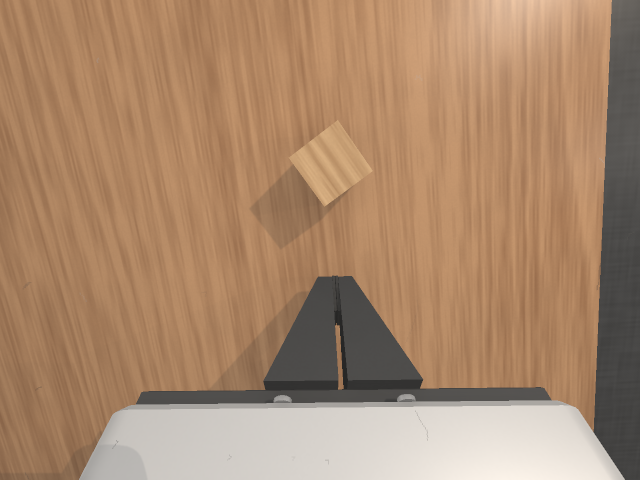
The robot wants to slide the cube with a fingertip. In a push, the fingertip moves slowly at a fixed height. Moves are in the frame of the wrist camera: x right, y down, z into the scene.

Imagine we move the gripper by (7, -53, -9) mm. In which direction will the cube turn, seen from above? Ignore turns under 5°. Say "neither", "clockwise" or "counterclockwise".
counterclockwise

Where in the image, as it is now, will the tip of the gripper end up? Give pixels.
(353, 156)

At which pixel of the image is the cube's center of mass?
(329, 166)

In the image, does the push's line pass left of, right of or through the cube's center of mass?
Right of it
